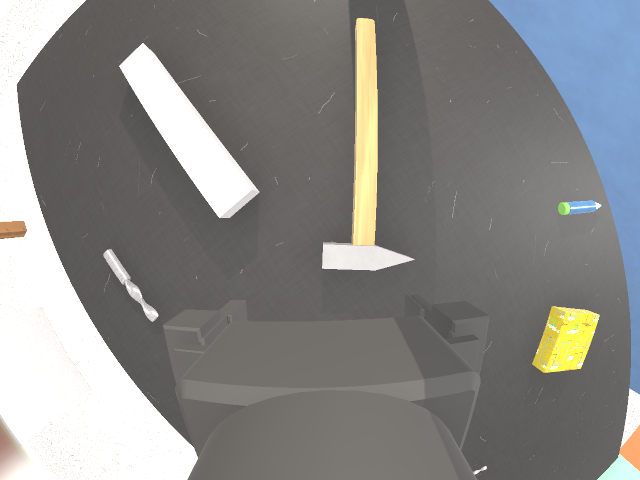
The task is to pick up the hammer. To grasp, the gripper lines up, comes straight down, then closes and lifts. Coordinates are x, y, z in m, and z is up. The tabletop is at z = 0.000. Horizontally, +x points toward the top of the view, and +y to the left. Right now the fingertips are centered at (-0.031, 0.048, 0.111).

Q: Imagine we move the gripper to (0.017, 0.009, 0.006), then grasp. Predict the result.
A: It's held firmly, and lifts cleanly.

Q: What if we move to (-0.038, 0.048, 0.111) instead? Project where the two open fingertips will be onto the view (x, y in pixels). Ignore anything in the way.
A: (248, 331) and (403, 327)

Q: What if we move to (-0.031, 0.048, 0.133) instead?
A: (236, 336) and (416, 330)

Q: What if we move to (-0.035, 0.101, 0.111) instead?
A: (166, 320) and (307, 325)

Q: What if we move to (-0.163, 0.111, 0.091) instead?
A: (198, 446) and (297, 457)
